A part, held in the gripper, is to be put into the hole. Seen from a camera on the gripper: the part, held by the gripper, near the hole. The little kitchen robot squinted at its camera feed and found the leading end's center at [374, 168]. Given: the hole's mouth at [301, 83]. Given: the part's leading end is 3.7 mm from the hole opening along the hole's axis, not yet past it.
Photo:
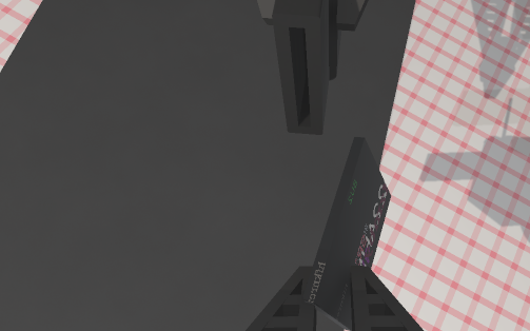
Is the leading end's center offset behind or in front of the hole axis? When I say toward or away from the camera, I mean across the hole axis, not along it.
behind
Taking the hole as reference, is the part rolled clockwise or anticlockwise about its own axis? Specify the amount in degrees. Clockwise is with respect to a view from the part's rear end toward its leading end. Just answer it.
18 degrees anticlockwise
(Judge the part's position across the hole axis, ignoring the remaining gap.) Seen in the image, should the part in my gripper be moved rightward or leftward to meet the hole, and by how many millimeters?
Leftward, 15.5 mm
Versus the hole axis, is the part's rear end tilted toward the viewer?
no
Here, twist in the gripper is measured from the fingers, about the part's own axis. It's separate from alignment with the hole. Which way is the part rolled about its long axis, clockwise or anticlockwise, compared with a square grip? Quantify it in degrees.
19 degrees anticlockwise
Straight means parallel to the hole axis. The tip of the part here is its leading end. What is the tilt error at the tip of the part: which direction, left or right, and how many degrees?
Right, 11°
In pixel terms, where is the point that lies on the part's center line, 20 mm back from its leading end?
[348, 257]
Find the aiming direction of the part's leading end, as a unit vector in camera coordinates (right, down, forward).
[0.28, -0.90, 0.33]
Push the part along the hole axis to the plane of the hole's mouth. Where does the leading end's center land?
[375, 153]
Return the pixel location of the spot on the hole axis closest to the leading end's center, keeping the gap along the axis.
[298, 100]
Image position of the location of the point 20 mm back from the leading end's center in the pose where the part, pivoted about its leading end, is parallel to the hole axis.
[369, 258]
